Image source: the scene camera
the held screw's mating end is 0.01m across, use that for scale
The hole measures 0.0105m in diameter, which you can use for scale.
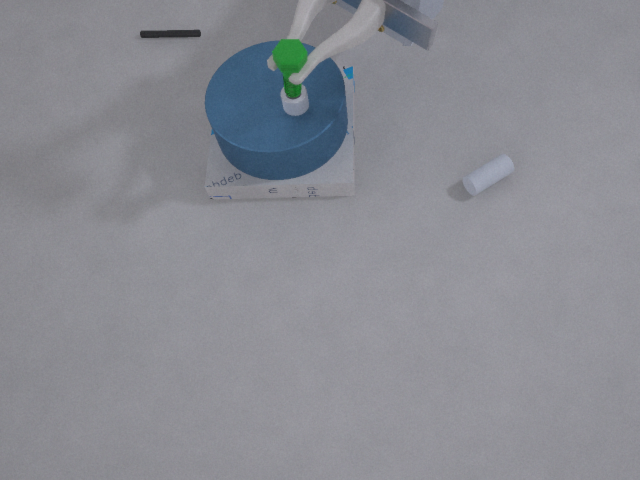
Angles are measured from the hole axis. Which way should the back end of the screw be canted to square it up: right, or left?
It should be canted left.
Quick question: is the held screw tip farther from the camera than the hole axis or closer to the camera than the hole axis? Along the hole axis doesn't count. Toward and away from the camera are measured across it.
Closer
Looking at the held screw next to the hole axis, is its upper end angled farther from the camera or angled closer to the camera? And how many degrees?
7° closer
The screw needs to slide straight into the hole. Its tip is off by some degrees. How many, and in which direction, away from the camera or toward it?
7 degrees, away from the camera.
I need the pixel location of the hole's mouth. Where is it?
x=293, y=92
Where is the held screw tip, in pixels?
x=293, y=90
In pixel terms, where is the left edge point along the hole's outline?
x=285, y=94
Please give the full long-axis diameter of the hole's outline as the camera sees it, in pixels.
17
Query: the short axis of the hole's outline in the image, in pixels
13
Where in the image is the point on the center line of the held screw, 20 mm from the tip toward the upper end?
x=291, y=69
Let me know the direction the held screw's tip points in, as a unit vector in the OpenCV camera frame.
[-0.01, 0.35, 0.94]
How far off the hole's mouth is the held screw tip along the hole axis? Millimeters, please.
26.9 mm
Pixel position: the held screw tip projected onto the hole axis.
x=287, y=62
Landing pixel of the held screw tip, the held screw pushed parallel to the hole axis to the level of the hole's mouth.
x=299, y=120
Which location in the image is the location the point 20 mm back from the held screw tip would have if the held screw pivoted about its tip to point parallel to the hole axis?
x=288, y=65
